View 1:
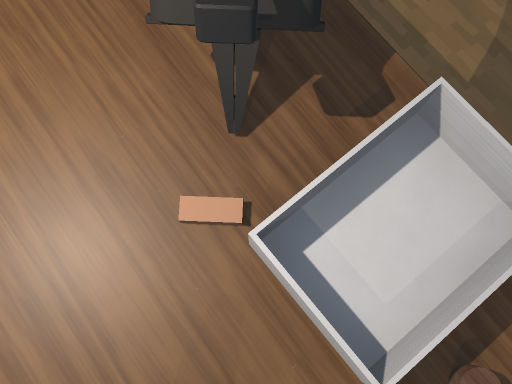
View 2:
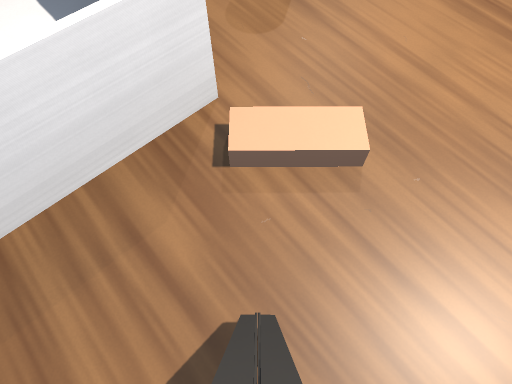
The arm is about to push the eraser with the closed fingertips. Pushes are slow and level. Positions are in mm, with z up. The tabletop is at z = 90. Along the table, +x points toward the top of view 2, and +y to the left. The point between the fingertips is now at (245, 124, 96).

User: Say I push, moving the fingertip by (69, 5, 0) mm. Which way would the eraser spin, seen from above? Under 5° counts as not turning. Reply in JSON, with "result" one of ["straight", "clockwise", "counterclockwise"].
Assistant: {"result": "clockwise"}
